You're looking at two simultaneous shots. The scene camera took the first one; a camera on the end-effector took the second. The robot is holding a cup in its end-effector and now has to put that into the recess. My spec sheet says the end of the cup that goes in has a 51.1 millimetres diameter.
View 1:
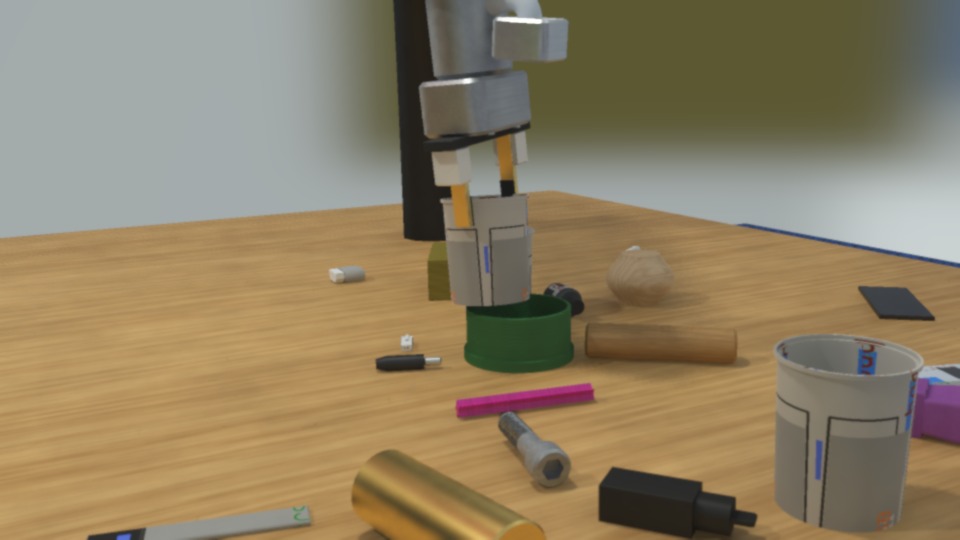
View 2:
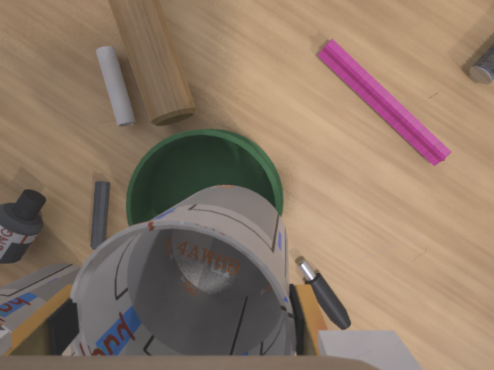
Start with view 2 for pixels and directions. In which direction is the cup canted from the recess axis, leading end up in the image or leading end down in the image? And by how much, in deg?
up, 4.5°
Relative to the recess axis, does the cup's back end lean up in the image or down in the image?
down
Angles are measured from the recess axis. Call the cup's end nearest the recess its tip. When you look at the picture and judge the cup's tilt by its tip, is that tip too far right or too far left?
The tip is too far right.
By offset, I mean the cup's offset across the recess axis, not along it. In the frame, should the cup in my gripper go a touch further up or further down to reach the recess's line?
up
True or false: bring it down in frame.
False
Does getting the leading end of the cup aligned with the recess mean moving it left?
yes
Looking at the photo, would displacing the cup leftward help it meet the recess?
Yes
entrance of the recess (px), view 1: [518, 305]
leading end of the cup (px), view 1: [490, 299]
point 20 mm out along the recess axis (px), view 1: [518, 275]
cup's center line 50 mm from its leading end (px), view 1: [486, 223]
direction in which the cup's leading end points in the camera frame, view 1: [0.06, 0.99, 0.12]
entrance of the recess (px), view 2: [201, 208]
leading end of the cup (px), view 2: [227, 243]
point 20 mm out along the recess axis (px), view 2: [191, 216]
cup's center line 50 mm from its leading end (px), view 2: [196, 300]
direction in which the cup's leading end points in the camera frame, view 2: [0.13, -0.18, 0.98]
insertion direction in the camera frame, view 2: [0.07, -0.10, 0.99]
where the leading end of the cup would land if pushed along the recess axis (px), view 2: [229, 240]
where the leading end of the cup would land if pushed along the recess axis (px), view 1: [490, 307]
